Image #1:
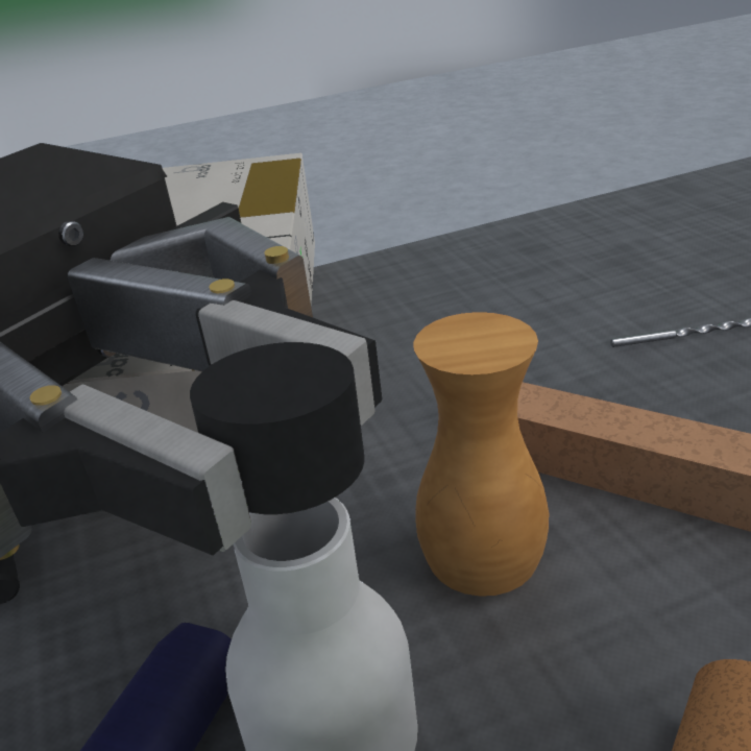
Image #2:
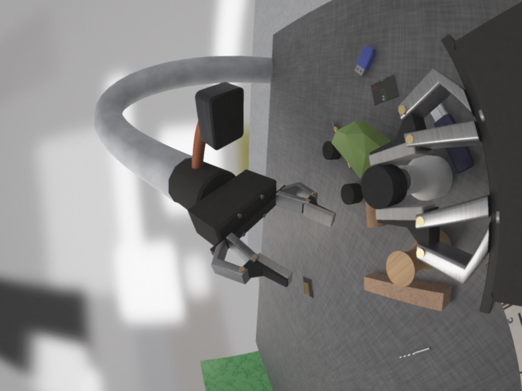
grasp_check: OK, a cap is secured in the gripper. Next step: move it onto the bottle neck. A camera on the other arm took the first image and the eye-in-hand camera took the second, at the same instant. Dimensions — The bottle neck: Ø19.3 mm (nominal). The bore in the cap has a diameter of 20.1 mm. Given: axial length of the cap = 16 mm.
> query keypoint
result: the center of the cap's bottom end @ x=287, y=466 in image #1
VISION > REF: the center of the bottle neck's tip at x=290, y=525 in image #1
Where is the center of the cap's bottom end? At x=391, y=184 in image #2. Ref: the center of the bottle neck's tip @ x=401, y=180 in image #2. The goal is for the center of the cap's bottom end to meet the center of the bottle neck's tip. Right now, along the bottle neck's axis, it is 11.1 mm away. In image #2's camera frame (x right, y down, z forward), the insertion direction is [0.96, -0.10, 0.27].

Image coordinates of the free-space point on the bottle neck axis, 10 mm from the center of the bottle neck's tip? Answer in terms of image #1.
x=281, y=478
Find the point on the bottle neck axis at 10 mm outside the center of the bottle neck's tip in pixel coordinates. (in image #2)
x=392, y=181
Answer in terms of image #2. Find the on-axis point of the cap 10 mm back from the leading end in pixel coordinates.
x=382, y=186
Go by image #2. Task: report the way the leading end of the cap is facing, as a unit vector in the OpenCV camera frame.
[0.94, -0.14, 0.30]
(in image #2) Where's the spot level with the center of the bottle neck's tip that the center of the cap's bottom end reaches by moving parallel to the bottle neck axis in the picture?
x=401, y=183
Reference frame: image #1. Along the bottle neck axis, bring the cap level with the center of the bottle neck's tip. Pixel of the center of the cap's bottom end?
x=298, y=519
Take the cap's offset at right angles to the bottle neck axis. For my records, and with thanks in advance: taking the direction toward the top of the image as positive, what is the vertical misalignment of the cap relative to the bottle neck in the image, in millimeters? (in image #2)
-1.8 mm
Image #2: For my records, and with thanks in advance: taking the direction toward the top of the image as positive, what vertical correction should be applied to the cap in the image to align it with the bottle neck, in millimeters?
+1.8 mm
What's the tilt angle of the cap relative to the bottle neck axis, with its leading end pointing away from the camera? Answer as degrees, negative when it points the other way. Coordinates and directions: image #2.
2
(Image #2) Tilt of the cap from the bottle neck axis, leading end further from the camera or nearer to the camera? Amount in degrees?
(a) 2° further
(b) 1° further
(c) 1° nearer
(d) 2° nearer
a
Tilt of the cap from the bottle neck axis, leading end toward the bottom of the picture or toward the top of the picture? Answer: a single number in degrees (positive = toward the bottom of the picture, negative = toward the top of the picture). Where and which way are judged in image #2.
-3
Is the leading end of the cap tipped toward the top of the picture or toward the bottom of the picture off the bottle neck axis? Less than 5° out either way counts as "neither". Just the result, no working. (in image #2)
neither
